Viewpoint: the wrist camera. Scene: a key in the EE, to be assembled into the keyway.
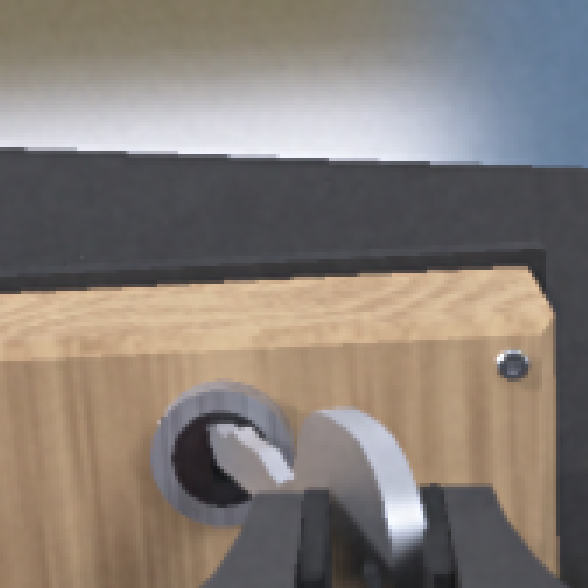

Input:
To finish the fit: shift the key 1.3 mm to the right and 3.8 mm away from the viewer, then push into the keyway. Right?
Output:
No. Swing the key's rear end 21 degrees to the left and 7 degrees away from the viewer, pivoting on its tip. Then make that move, and slide it straight in.

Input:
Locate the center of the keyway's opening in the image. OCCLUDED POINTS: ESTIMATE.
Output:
(222, 459)

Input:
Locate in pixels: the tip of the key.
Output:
(218, 431)

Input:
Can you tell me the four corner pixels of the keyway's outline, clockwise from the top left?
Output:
(209, 434), (230, 433), (234, 484), (213, 485)

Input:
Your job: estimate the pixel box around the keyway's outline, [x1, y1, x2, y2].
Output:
[209, 433, 234, 485]

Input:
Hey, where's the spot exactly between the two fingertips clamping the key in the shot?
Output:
(375, 529)

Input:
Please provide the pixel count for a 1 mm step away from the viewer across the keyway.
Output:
7.8

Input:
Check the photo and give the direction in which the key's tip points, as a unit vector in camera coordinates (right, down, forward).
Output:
[-0.36, -0.28, 0.89]

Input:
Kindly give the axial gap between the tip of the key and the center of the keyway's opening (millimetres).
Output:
1.6 mm

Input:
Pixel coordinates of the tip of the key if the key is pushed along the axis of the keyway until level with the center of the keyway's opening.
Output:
(219, 428)
